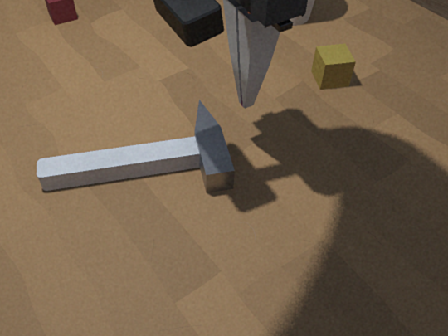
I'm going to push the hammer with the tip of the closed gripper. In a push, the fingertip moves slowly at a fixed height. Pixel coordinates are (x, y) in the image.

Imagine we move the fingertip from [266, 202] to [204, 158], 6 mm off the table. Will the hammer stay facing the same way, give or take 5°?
No
